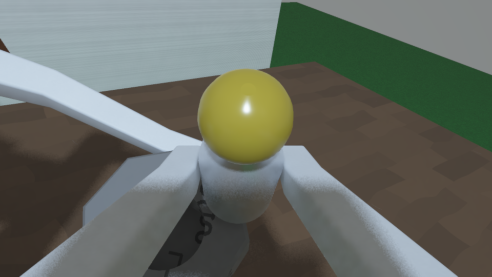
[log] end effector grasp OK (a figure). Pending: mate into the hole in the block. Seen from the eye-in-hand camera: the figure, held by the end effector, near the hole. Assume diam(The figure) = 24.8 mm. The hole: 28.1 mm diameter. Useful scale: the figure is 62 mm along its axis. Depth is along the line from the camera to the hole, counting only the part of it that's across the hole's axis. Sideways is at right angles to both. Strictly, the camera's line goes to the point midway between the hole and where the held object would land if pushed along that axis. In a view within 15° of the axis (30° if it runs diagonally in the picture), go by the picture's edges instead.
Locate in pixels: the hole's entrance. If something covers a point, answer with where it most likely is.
x=164, y=227

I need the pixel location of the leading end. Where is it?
x=238, y=189

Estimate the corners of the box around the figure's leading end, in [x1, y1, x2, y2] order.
[205, 160, 270, 222]

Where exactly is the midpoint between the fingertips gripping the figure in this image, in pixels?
x=240, y=158

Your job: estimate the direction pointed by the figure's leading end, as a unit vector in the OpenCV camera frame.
[-0.05, 0.46, 0.89]

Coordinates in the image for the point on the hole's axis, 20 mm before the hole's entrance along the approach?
x=151, y=211

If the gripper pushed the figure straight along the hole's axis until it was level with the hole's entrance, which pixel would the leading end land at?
x=238, y=191

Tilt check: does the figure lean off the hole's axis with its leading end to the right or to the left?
Left

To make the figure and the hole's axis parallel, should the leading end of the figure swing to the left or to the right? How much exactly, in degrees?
Right, 1.9 degrees

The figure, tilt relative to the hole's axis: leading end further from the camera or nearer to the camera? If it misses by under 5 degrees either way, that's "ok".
ok

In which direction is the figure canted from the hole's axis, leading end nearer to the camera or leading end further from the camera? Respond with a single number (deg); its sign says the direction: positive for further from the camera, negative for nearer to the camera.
+1.4

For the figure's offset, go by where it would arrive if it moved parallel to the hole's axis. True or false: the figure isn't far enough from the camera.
False
